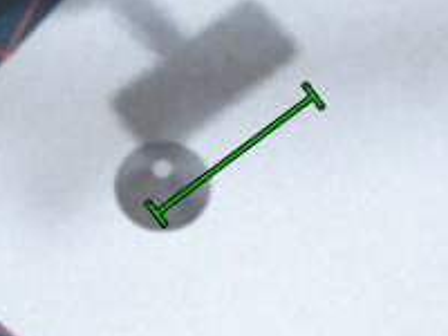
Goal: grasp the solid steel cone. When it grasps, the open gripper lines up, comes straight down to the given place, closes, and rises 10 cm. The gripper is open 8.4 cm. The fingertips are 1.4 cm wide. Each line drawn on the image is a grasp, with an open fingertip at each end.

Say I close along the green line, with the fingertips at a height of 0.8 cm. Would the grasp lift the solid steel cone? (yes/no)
no
